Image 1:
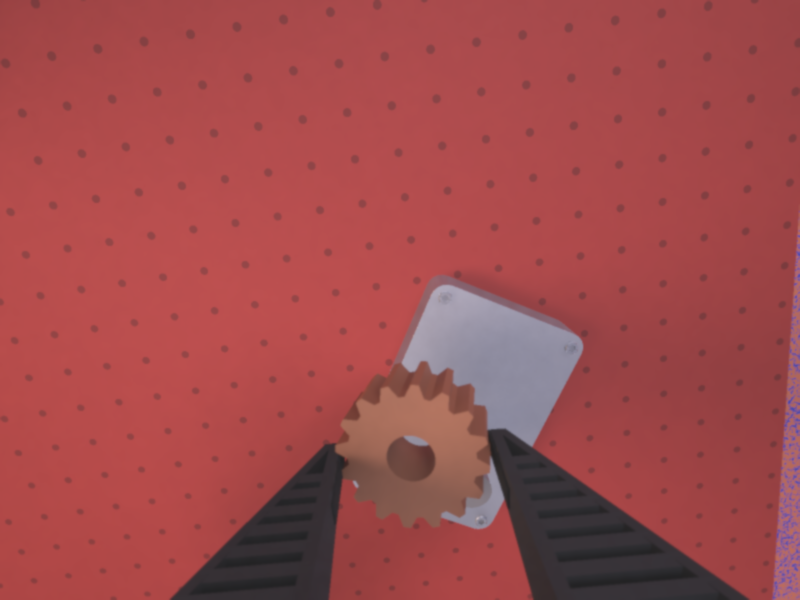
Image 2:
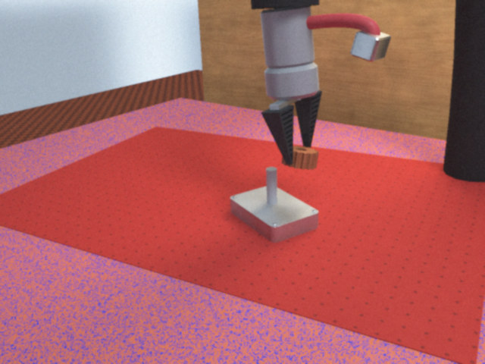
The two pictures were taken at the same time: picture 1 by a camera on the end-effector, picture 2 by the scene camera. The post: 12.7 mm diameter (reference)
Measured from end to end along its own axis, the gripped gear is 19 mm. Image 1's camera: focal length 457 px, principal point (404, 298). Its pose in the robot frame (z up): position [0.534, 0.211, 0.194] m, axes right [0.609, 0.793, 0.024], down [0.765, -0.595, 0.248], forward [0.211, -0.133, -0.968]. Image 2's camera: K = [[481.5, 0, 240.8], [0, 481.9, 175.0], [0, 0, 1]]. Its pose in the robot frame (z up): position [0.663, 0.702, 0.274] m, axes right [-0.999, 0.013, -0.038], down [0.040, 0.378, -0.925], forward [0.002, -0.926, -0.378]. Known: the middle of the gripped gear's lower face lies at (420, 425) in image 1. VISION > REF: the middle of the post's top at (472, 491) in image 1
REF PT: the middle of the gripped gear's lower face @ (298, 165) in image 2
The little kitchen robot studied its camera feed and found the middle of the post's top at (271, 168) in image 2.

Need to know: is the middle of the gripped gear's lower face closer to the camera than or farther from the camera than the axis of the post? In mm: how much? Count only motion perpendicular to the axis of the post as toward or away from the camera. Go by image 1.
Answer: Closer, 30 mm

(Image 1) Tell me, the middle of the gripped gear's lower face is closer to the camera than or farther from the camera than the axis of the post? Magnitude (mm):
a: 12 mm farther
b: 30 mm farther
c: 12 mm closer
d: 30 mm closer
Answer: d

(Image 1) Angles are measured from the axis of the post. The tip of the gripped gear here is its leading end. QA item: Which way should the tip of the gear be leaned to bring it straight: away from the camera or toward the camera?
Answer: The tip should be leaned 5° toward the camera.

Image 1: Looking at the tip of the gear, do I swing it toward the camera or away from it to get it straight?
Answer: Toward

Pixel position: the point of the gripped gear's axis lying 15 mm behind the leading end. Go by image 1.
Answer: (413, 451)

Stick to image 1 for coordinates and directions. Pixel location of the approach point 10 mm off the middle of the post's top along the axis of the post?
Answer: (478, 512)

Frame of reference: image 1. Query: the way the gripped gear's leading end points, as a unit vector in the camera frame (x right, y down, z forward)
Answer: [0.17, -0.19, 0.97]

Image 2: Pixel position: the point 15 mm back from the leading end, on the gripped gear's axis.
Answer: (300, 152)

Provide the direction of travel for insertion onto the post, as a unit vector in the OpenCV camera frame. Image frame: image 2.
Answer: [0.04, 0.93, 0.38]

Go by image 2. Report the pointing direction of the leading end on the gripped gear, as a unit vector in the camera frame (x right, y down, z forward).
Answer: [-0.12, 0.96, 0.26]

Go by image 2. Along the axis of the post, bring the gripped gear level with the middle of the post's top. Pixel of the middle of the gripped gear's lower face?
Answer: (298, 168)

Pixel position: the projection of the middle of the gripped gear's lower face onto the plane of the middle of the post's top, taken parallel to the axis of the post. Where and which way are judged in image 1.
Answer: (419, 418)

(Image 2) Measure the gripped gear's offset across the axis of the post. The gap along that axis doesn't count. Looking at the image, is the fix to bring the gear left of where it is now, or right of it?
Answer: The fix is to bring it left.

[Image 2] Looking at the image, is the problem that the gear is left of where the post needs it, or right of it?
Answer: It's right of it.
